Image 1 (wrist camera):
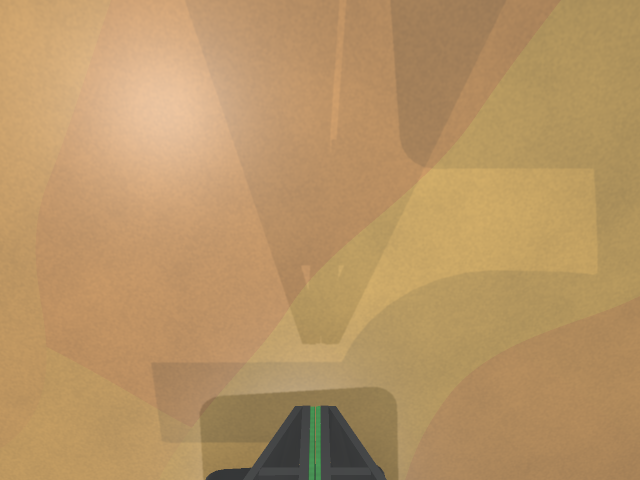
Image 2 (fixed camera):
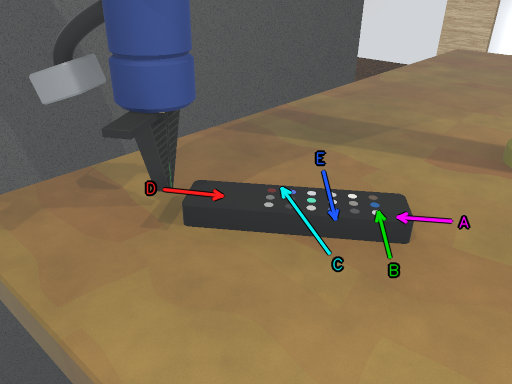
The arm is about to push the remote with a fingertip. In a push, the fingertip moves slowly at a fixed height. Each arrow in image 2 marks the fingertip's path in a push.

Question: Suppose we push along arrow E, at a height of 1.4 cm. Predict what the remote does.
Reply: It slides, and turns clockwise by about 30° (seen from above).
